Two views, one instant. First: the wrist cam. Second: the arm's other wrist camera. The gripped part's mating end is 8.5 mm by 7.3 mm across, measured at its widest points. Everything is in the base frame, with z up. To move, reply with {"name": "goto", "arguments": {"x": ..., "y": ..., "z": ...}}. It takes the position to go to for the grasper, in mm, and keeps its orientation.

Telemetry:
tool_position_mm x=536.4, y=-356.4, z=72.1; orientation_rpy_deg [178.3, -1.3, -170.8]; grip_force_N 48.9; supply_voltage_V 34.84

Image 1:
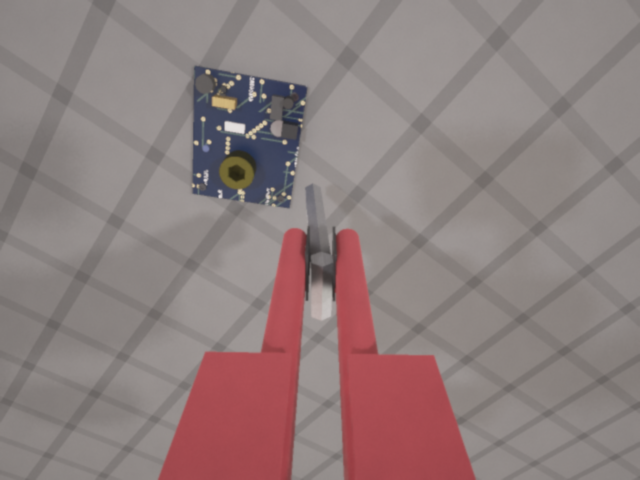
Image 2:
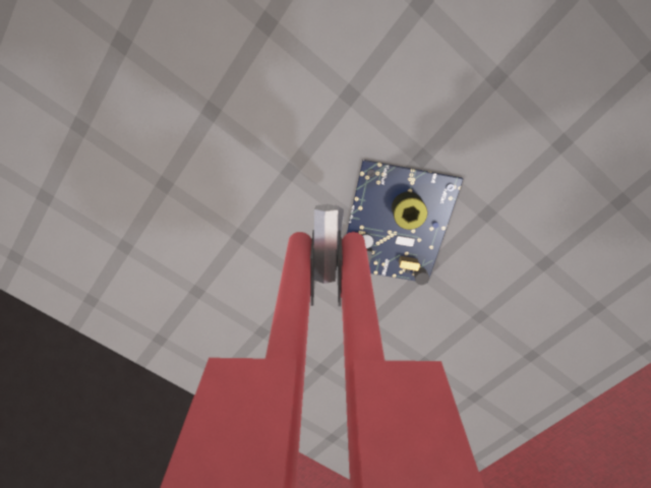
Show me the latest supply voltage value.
34.84 V

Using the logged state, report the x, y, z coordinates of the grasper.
x=536.4, y=-356.4, z=72.1

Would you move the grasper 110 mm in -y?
{"name": "goto", "arguments": {"x": 536.4, "y": -466.4, "z": 72.1}}
